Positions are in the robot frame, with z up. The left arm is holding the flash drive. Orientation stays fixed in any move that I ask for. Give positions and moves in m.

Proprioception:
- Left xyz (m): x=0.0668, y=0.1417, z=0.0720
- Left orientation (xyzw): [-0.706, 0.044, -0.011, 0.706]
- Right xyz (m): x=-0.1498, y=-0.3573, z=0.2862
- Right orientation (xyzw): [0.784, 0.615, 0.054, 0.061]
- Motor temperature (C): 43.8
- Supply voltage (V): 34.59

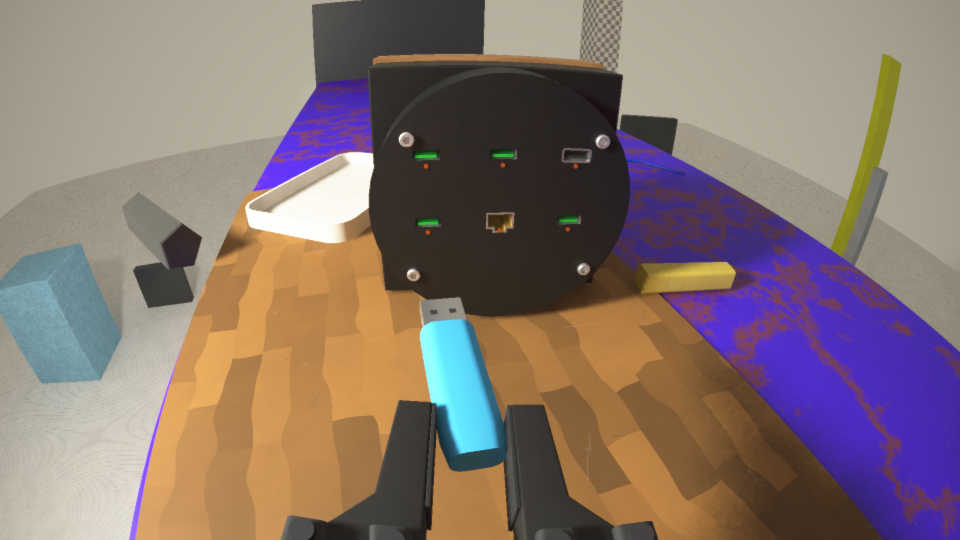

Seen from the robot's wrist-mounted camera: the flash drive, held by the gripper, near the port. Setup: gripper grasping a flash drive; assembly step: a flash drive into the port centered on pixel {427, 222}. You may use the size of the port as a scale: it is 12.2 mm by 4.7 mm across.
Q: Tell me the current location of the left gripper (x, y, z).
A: x=0.0668, y=0.1417, z=0.0720
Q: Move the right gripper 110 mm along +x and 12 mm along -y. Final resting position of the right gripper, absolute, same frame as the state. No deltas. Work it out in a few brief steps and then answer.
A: Now at x=-0.1498, y=-0.3573, z=0.2862
Move by x=0.1100, y=-0.0120, z=0.0000
x: -0.1498 + 0.1100 = -0.0398
y: -0.3573 - 0.0120 = -0.3693
z: 0.2862 + 0.0000 = 0.2862
Final answer: x=-0.0398, y=-0.3693, z=0.2862
